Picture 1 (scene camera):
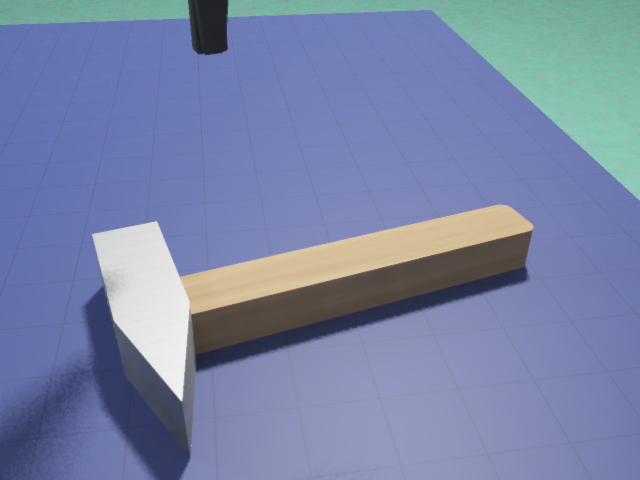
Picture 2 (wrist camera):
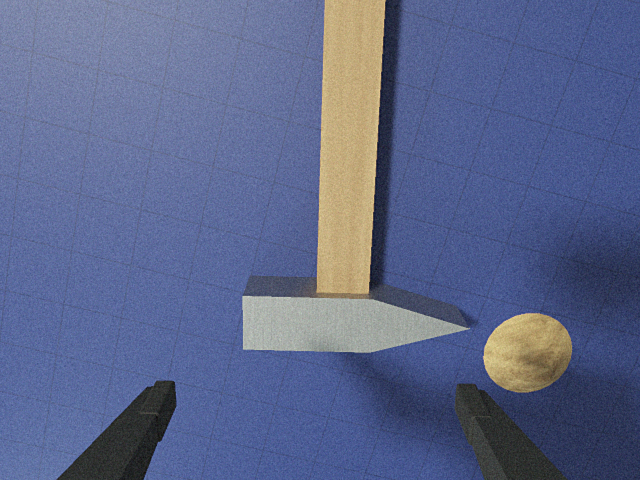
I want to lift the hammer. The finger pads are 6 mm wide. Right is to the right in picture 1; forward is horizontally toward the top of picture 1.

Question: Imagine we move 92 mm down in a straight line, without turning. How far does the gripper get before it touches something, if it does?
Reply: All the way
